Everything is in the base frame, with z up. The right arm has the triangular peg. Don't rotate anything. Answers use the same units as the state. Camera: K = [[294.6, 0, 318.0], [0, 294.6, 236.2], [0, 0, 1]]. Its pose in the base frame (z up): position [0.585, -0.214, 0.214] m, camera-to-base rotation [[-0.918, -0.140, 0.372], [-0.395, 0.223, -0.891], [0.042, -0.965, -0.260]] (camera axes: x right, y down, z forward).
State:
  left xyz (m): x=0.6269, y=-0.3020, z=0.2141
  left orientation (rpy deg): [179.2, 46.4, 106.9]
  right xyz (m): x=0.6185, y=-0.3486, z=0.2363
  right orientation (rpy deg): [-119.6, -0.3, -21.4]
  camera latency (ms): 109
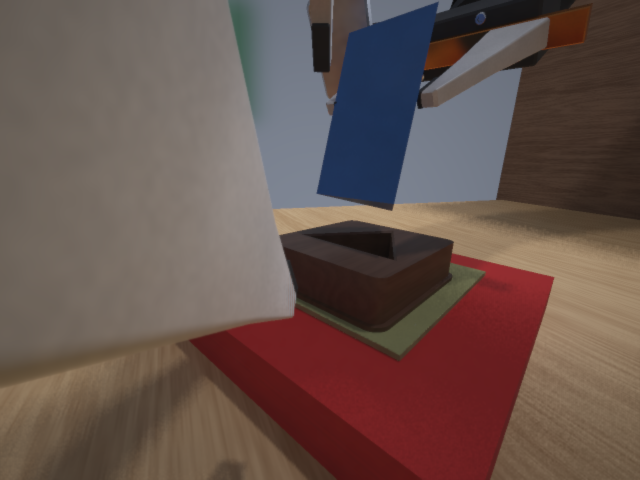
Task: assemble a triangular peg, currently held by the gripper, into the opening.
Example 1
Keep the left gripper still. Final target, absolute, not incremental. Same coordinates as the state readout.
x=0.6269, y=-0.3020, z=0.2141
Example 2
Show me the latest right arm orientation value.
[-119.6, -0.3, -21.4]
